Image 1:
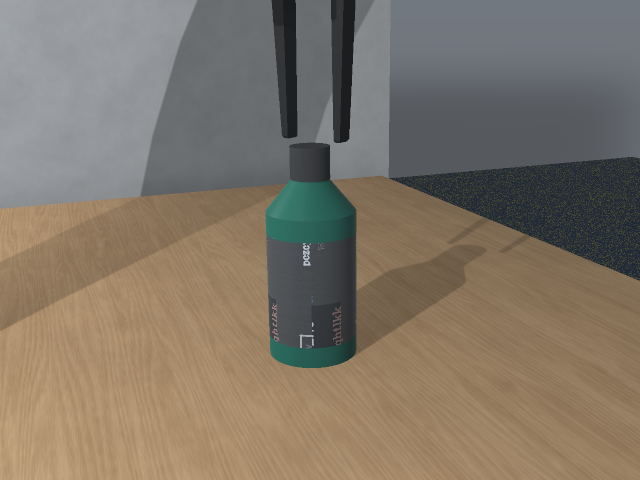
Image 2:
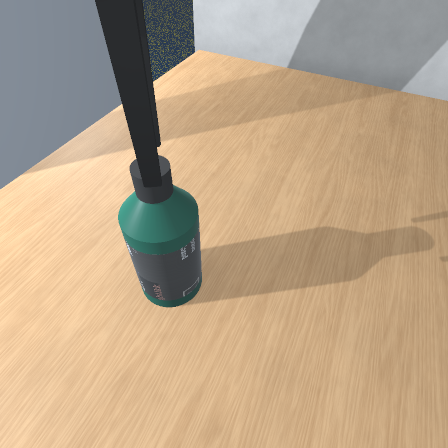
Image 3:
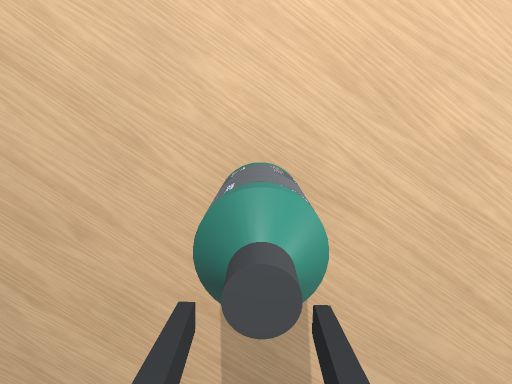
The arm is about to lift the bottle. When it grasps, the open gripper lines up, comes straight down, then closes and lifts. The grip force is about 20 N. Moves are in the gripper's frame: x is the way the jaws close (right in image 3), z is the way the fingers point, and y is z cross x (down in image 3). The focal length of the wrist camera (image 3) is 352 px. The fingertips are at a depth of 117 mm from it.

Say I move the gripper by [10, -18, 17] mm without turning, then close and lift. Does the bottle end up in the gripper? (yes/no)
no

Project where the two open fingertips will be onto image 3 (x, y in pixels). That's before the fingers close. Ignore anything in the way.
[230, 245] and [335, 248]

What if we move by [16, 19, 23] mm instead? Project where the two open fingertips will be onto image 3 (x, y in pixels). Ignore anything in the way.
[245, 326] and [340, 329]

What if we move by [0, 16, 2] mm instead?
[197, 353] and [308, 356]

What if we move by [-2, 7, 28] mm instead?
[203, 294] and [297, 297]

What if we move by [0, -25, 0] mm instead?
[194, 243] and [316, 246]
